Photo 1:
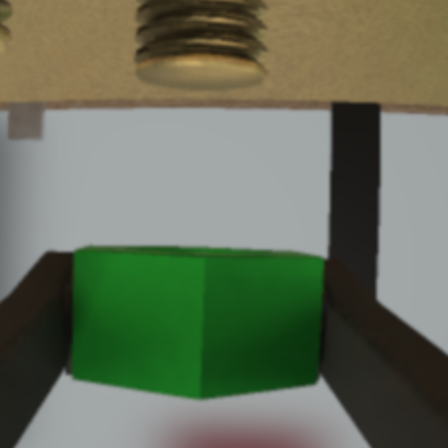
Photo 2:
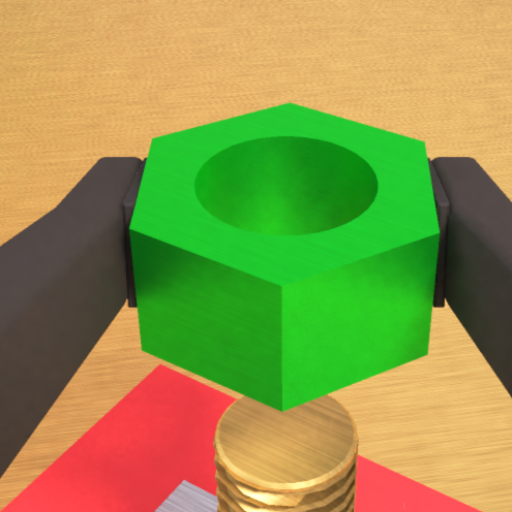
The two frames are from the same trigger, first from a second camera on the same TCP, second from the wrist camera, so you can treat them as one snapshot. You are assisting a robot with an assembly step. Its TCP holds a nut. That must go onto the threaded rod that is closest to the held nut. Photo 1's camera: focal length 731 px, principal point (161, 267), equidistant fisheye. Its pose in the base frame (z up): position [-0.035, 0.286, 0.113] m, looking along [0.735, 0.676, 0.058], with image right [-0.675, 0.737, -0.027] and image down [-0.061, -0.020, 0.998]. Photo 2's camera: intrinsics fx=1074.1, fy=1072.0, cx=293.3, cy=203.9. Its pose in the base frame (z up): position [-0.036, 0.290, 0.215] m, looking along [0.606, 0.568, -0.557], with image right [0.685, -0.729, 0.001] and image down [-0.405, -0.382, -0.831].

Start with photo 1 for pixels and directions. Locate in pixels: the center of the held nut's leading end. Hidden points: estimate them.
(196, 250)

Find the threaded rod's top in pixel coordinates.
(200, 78)

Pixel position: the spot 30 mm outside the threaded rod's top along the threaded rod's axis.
(196, 250)

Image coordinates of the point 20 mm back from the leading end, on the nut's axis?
(192, 367)

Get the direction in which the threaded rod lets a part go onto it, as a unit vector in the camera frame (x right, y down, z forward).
[0.03, -1.00, -0.06]

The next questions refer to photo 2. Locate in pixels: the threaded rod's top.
(286, 431)

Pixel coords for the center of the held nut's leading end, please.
(286, 302)

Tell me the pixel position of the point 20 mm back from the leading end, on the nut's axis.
(286, 184)

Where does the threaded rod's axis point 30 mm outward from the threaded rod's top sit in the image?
(286, 285)

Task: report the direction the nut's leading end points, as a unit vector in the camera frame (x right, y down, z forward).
[0.00, 0.83, 0.56]

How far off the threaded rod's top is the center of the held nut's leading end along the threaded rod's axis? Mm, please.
29.9 mm

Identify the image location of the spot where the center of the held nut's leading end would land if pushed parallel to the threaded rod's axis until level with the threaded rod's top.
(286, 448)

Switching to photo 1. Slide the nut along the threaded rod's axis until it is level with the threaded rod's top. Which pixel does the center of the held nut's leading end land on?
(200, 74)

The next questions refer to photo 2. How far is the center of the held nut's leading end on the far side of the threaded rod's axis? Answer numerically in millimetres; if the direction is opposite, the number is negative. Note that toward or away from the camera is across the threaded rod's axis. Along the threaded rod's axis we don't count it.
-3.8

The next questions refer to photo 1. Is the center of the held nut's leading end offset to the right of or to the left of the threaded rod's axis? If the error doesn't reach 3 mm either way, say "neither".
neither
